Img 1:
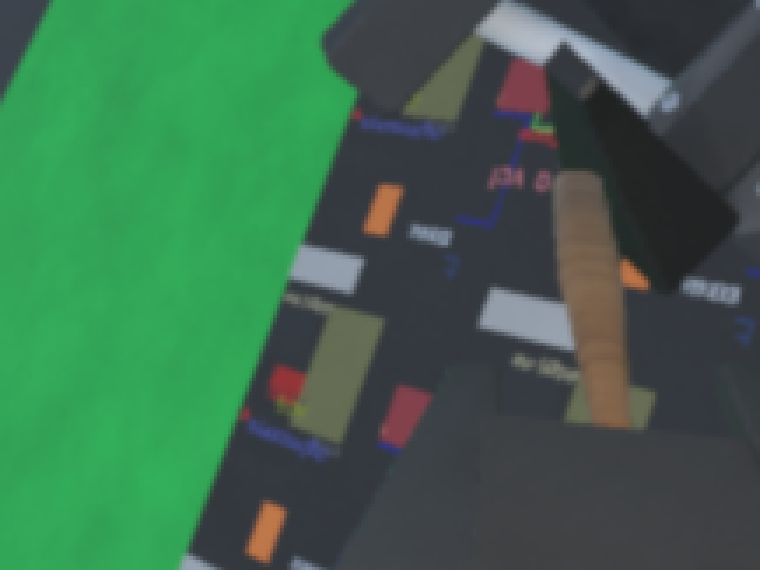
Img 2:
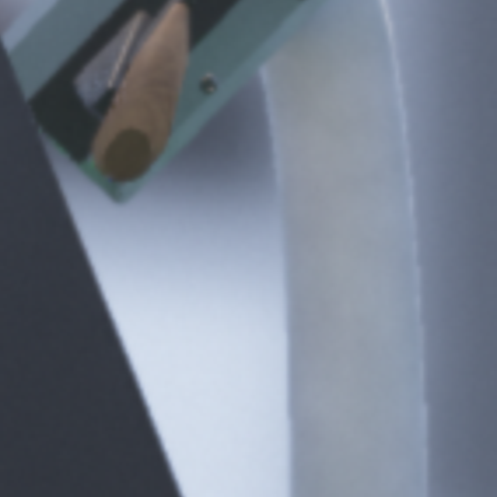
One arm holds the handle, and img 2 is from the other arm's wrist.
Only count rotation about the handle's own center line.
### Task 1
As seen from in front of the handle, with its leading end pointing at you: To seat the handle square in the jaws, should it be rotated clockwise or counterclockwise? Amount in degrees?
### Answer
Clockwise, 6 deg

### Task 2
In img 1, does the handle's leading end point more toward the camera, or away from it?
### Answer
Away

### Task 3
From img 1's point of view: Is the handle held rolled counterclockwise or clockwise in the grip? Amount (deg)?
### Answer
Clockwise, 6 deg
